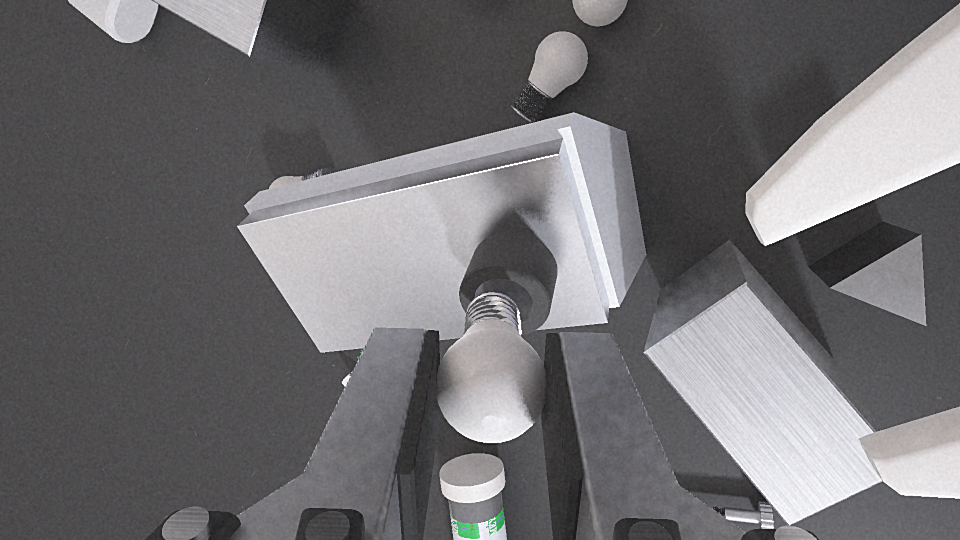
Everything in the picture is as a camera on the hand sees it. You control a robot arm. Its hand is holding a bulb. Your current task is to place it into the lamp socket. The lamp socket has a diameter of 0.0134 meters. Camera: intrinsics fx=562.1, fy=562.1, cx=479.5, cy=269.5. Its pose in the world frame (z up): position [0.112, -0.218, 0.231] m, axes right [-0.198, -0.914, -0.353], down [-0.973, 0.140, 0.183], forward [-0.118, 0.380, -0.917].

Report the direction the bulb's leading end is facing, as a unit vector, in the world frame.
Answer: [0.31, 0.25, -0.92]
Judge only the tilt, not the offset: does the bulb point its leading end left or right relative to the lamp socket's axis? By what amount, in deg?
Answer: left, 9°
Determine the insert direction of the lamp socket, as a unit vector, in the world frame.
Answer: [0.44, 0.00, -0.90]
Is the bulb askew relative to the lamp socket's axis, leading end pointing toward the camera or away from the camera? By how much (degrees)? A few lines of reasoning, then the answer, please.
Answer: Leading end at [492, 314]
30 mm back along its center line: [490, 403]
If it were straight, that would be at [456, 425]
The difference has a component of 25.3 px toward the camera
At about 3.55 px/mm, that's 25.3 / 3.55 = 7.1 mm
Its tail end leans asin(7.1 / 30) = 14° that way, so its leading end points away from the camera
So: away, 14°
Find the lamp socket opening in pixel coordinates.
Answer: [503, 302]
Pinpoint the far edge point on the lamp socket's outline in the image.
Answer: [497, 323]
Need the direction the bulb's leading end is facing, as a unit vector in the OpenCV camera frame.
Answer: [0.03, -0.44, 0.90]
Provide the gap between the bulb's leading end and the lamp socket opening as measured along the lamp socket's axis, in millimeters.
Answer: 4.4 mm
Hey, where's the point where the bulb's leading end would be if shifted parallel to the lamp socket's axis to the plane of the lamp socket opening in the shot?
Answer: [497, 301]
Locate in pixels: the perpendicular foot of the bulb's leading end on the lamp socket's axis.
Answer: [499, 315]
